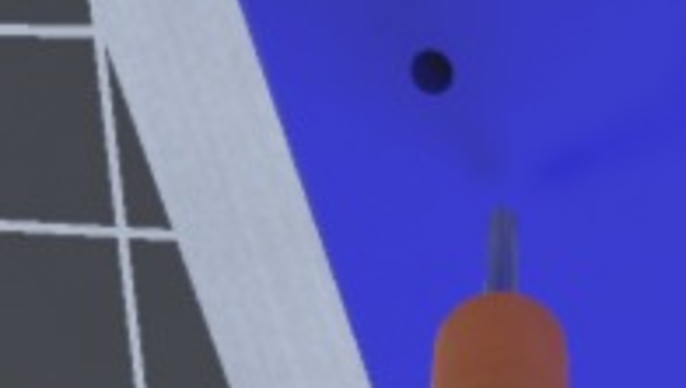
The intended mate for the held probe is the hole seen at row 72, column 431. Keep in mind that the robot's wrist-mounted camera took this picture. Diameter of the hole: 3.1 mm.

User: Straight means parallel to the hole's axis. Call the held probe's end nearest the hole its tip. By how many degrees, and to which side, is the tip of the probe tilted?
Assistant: 18° to the left
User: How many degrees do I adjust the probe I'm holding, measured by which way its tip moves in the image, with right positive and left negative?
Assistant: 18°
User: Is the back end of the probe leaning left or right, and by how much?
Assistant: Right, 18°
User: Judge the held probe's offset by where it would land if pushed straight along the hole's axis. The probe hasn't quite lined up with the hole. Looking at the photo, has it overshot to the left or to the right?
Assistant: It has overshot to the right.
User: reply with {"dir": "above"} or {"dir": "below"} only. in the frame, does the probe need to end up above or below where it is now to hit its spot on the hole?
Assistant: {"dir": "above"}
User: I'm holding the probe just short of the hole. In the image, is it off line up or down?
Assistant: down
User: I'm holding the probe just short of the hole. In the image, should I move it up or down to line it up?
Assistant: up
